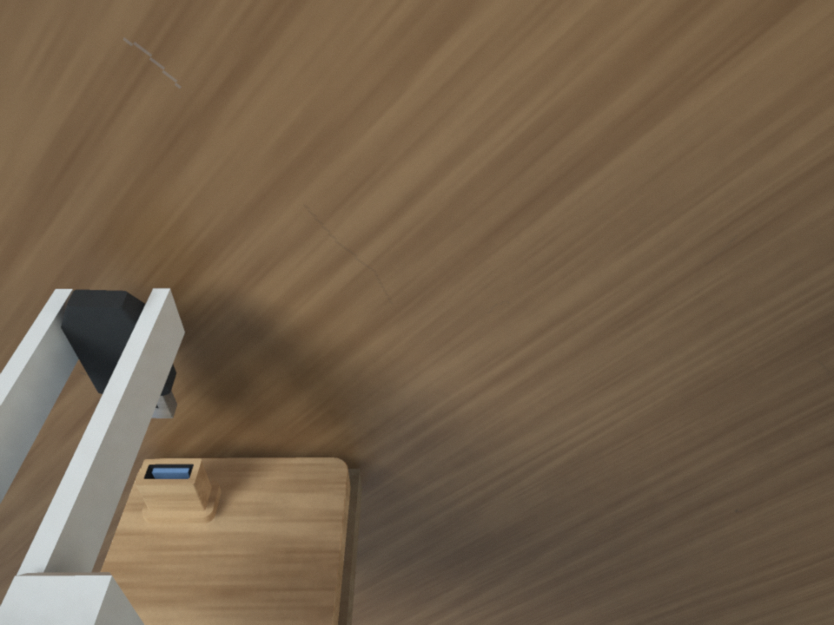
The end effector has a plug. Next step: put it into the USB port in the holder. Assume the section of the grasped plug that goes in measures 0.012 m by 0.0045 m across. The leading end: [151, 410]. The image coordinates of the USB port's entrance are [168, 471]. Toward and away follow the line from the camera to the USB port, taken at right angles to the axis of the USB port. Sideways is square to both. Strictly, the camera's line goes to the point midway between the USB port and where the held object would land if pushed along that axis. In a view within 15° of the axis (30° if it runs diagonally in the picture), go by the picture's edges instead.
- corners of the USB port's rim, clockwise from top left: [148, 464], [194, 463], [189, 478], [143, 479]
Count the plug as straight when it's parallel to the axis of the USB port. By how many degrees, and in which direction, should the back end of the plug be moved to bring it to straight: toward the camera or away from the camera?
7°, away from the camera
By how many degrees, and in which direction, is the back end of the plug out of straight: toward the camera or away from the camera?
7°, toward the camera
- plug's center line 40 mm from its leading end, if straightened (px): [98, 289]
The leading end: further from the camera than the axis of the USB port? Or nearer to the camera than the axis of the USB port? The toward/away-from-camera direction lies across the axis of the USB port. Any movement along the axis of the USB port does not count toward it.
further
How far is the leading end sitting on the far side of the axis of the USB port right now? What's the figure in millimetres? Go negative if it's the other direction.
3.3
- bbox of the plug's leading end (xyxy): [124, 403, 177, 419]
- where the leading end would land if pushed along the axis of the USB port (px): [172, 459]
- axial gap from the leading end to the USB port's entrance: 20.5 mm
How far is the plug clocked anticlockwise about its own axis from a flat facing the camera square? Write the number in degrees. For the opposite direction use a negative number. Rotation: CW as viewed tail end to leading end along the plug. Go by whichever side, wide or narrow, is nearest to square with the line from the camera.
-34
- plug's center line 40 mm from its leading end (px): [100, 303]
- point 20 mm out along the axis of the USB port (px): [147, 424]
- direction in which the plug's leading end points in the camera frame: [-0.04, 0.67, 0.74]
